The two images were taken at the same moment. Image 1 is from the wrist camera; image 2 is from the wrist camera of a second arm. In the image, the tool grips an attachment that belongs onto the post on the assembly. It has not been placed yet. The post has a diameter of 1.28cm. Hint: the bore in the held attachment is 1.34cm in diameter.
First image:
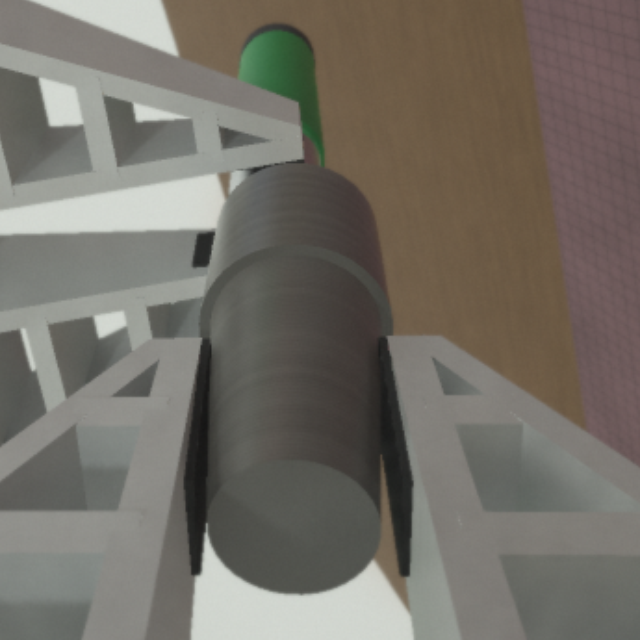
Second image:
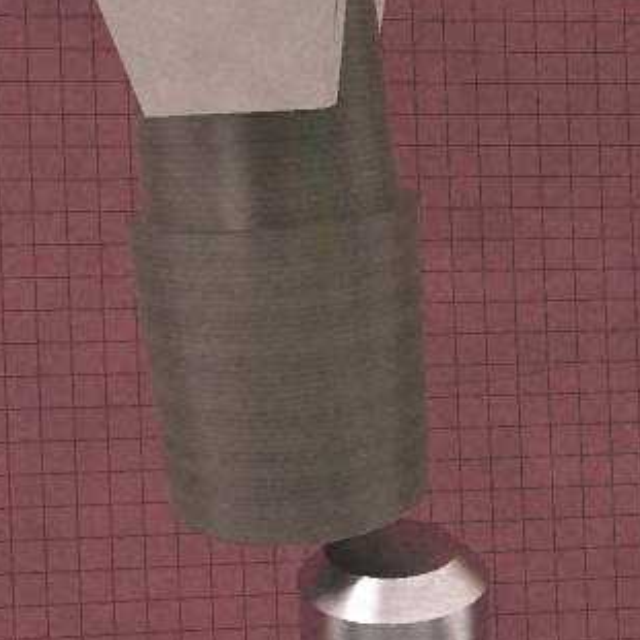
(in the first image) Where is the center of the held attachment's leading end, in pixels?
[296, 235]
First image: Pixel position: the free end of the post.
[276, 270]
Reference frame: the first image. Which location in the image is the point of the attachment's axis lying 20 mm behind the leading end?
[295, 339]
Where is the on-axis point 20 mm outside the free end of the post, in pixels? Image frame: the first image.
[275, 379]
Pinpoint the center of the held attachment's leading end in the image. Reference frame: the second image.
[300, 488]
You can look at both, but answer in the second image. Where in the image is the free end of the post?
[391, 546]
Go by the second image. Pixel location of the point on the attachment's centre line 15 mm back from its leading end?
[278, 264]
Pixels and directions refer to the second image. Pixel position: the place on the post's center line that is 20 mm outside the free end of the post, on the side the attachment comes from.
[379, 236]
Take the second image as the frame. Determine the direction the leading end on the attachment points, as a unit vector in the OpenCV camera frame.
[0.07, 0.91, 0.40]
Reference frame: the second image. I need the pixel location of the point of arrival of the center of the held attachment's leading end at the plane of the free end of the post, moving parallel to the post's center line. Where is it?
[303, 530]
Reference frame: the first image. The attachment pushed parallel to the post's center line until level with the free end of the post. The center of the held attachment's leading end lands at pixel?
[296, 222]
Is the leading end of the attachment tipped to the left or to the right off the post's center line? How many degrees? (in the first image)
1° right
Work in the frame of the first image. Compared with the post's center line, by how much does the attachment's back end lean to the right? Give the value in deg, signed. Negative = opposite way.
-1
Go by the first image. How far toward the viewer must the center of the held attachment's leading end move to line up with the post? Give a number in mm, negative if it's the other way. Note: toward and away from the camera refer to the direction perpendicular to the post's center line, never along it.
-6
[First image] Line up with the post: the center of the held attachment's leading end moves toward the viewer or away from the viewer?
Away
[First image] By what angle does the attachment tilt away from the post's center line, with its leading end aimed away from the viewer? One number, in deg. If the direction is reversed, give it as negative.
1
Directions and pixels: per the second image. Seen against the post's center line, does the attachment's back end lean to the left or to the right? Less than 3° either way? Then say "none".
none
